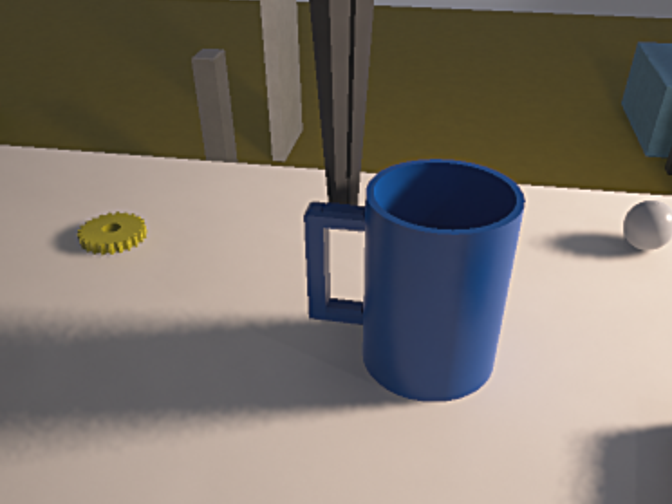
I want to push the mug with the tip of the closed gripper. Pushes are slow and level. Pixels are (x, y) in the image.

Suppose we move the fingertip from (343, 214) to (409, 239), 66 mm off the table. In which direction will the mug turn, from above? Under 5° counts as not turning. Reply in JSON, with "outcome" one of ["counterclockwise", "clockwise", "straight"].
{"outcome": "straight"}
